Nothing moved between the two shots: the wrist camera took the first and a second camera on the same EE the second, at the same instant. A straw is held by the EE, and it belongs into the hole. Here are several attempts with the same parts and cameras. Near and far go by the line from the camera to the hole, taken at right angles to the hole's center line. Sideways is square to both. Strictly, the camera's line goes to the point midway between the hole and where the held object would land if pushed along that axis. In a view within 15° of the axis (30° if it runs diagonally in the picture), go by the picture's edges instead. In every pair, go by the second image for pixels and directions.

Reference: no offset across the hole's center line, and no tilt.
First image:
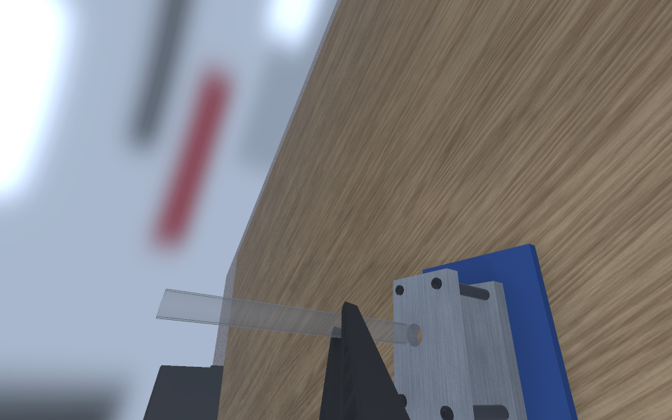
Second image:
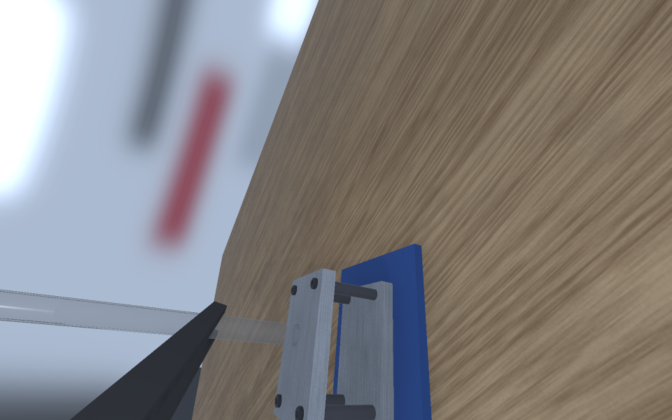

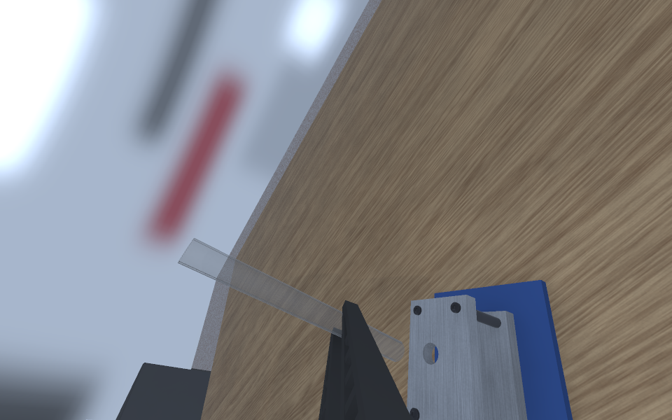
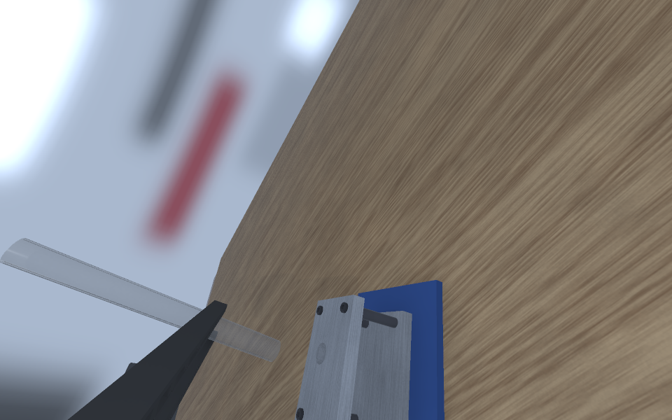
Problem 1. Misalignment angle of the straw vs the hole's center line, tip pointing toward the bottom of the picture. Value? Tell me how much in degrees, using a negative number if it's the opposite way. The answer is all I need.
8
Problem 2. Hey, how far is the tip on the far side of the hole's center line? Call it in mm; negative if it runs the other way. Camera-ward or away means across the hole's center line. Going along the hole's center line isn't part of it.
-3.2
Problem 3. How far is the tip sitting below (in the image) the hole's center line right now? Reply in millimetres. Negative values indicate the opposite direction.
2.7

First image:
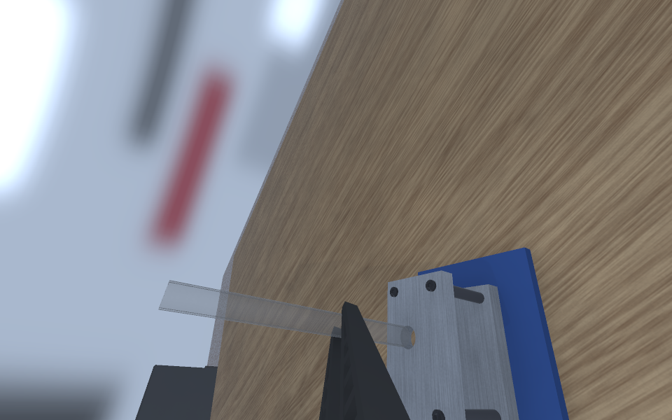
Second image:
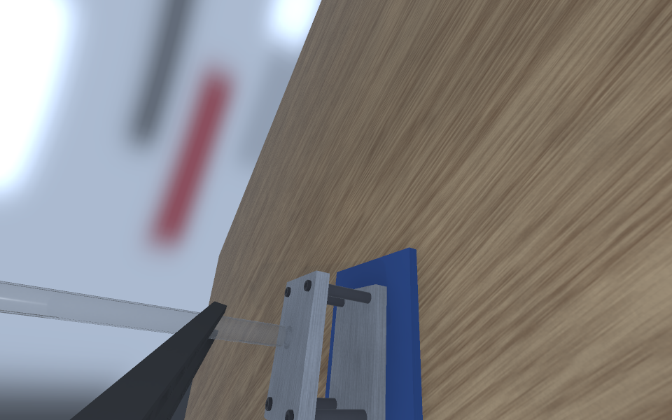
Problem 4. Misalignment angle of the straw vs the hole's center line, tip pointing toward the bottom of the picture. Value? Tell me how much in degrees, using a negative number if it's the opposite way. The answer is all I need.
1
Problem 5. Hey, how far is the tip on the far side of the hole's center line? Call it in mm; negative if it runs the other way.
0.0
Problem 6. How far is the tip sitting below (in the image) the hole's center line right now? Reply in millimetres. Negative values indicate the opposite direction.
-0.1
